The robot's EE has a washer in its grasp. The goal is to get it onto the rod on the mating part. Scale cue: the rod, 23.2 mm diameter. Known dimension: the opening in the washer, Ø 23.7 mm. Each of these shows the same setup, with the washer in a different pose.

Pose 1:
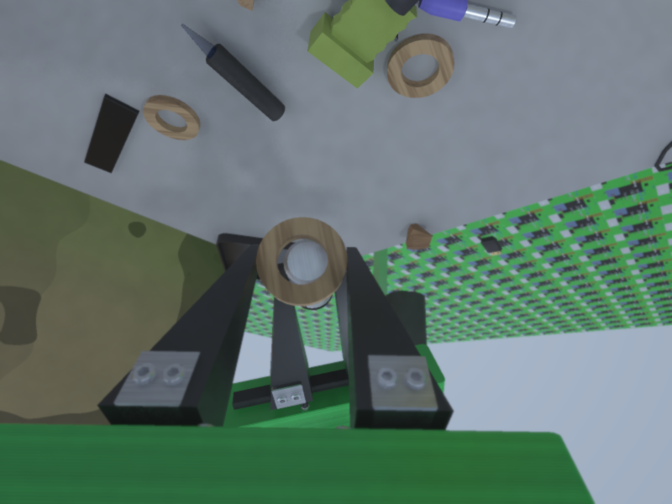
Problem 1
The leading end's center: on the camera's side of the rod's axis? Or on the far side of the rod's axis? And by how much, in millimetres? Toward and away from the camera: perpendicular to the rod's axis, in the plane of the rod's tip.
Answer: Camera's side, 0.8 mm
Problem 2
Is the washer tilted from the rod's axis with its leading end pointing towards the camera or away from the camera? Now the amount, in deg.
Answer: 0°
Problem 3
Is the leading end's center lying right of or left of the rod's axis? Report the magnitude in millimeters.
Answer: Left, 2.4 mm
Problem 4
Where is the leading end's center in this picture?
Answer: x=302, y=262

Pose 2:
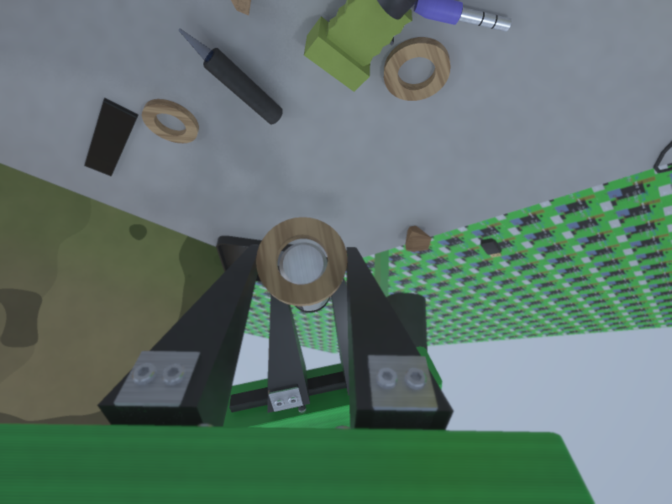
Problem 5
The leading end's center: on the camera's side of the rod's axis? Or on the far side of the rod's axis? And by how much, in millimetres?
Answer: 0.0 mm
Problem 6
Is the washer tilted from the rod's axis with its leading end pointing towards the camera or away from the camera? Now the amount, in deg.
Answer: 0°
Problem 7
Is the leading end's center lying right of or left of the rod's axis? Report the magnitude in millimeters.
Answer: 0.0 mm
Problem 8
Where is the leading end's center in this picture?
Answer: x=302, y=262

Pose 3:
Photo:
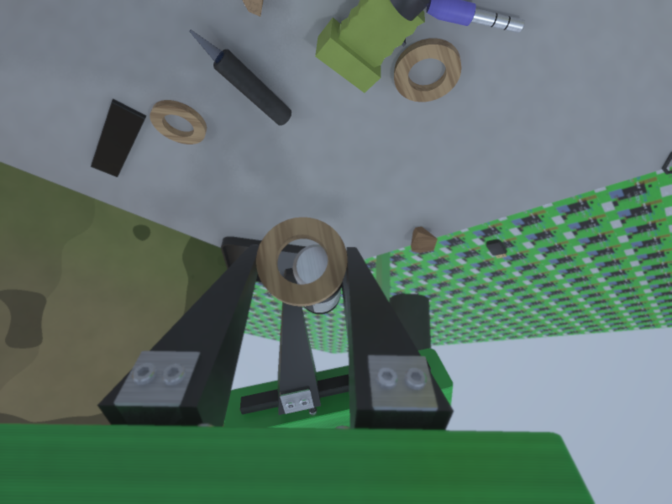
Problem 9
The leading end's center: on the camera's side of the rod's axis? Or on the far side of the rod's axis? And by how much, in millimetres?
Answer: Far side, 2.3 mm
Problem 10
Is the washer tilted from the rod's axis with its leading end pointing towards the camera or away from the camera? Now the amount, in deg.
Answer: 0°
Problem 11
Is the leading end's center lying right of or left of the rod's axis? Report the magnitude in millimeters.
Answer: Left, 6.2 mm
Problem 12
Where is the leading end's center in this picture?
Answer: x=302, y=262

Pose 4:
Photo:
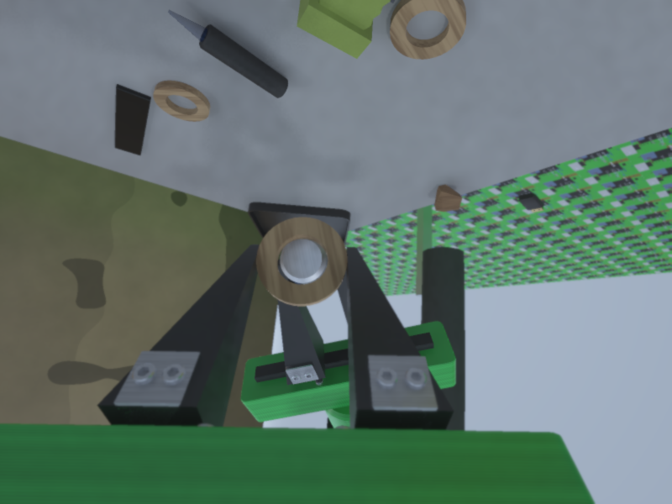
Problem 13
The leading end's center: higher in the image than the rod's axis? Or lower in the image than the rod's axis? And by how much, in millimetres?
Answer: Lower, 2.4 mm
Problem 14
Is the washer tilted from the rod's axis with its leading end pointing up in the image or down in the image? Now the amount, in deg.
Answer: Down, 9°
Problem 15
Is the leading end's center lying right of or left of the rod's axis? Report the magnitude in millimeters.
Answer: Right, 1.3 mm
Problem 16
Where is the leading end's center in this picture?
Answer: x=302, y=262

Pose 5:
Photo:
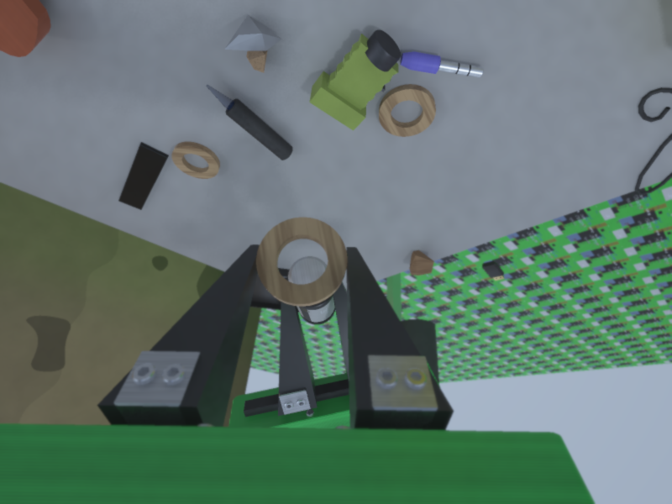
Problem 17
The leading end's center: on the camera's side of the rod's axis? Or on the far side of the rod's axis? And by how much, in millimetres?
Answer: Camera's side, 4.6 mm
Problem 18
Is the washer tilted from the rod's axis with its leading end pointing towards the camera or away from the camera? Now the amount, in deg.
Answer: Away, 6°
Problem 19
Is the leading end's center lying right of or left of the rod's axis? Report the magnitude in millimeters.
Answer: Left, 1.2 mm
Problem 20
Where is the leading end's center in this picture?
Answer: x=302, y=262

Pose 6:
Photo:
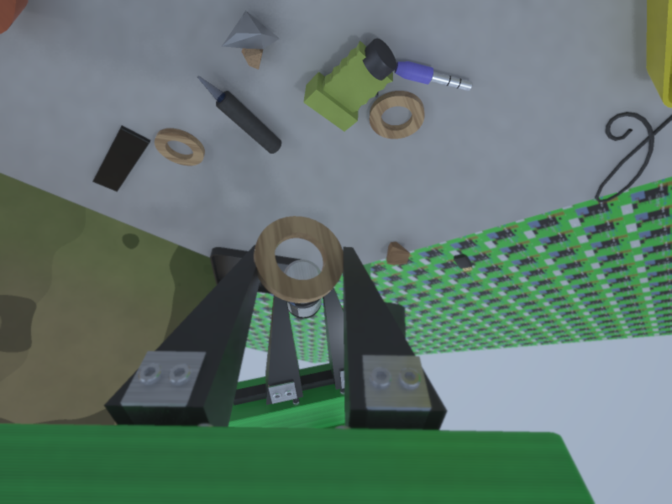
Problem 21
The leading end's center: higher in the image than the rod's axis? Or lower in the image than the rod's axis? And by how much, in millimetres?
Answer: Lower, 3.0 mm
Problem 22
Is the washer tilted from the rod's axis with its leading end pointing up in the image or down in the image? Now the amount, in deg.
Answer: Down, 6°
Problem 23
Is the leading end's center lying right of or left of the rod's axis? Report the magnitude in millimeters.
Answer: Left, 1.0 mm
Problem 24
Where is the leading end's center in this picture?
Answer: x=298, y=260

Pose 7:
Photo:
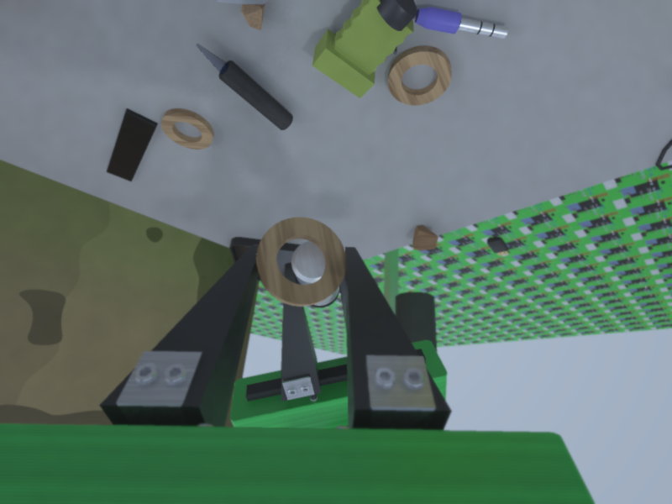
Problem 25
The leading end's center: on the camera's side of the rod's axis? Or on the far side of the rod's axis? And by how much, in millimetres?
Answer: Camera's side, 3.8 mm
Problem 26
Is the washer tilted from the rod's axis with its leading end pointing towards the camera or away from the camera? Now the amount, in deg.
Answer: Away, 5°
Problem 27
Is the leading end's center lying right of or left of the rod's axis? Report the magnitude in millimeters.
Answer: Left, 6.3 mm
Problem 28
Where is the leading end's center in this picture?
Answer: x=300, y=262
